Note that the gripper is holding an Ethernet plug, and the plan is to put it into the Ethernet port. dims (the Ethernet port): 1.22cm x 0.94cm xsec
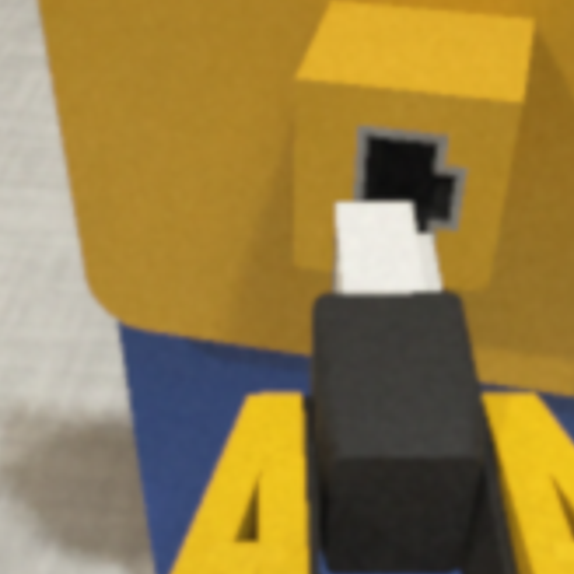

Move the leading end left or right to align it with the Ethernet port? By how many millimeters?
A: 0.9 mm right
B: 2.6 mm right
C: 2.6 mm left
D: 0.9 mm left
A

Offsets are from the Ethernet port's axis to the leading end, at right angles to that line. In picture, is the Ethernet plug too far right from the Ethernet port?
No

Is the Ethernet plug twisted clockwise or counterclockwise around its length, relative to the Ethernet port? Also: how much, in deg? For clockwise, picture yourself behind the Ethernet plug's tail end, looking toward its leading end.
0.0°

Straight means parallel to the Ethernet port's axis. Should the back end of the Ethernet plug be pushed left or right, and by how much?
Left, 13.2°

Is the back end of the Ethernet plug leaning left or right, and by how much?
Right, 13.2°

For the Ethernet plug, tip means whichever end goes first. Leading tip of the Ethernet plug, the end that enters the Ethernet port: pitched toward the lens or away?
Away
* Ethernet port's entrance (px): [397, 192]
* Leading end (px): [369, 255]
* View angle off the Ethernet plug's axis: 35.9°
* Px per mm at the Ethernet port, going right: 9.7
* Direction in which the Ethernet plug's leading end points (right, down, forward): [0.00, -0.73, 0.69]
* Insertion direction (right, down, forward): [0.23, -0.71, 0.66]
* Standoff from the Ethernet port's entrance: 13.6 mm
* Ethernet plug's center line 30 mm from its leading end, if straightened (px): [300, 492]
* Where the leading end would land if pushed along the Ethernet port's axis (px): [391, 178]
